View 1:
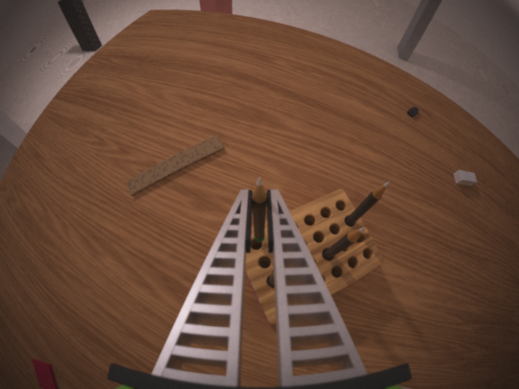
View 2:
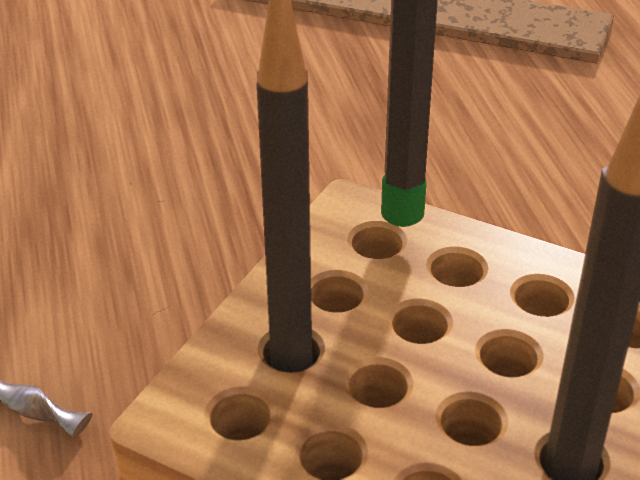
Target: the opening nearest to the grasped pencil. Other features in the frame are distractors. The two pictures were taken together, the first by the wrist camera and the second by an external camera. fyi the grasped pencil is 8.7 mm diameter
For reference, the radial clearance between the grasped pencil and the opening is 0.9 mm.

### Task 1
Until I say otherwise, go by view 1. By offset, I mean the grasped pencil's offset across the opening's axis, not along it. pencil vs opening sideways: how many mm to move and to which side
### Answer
3 mm, left
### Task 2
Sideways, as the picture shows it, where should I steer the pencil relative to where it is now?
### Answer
Further left
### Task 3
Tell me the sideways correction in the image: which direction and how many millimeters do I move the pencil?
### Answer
Left, 3 mm
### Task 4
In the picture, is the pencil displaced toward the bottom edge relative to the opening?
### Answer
No
